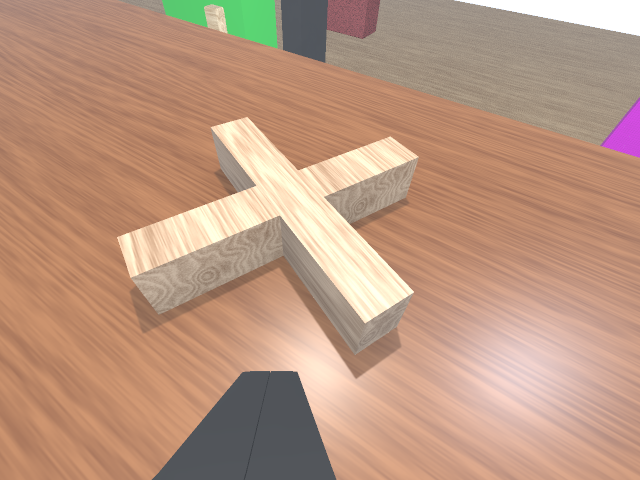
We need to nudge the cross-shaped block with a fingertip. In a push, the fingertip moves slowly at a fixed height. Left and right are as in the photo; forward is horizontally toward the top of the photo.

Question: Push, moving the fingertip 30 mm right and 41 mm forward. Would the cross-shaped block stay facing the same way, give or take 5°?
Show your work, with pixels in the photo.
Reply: The push goes from (270, 377) to (365, 260).
In the photo, it goes mostly up.
The center of mass is at (290, 213). Projected to the push's height, it's at (290, 204).
The push's line passes right of the center of mass.
Pushing up, right of the center of mass, turns it counterclockwise.
Answer: No.

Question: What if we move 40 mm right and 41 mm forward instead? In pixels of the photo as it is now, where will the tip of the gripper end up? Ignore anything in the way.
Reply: (392, 261)

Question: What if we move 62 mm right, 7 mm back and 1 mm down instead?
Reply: (498, 409)

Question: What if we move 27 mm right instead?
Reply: (366, 378)

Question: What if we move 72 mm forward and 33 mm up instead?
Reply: (283, 127)

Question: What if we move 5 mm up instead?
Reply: (269, 371)
